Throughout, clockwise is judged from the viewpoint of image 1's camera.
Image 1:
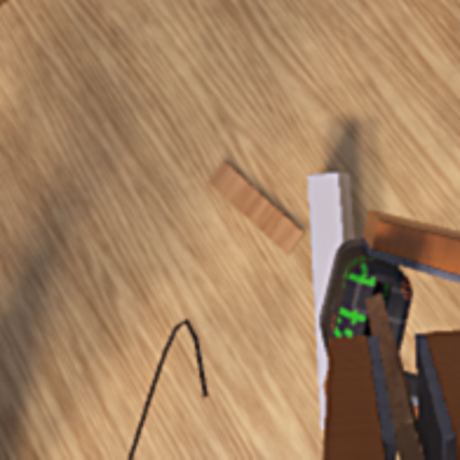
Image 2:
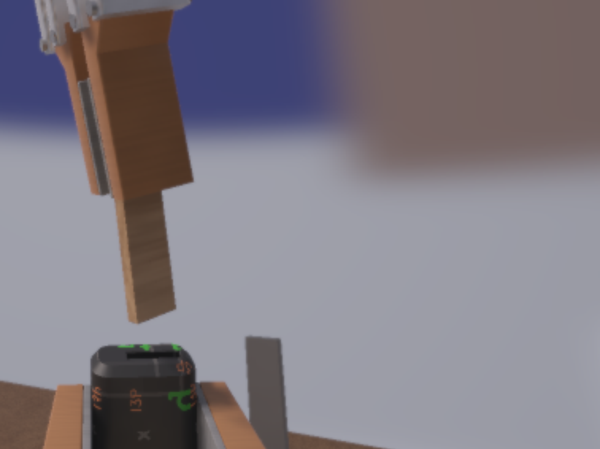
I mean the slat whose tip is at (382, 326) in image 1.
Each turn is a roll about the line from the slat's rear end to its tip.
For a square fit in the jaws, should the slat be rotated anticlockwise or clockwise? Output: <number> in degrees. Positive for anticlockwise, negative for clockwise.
-16
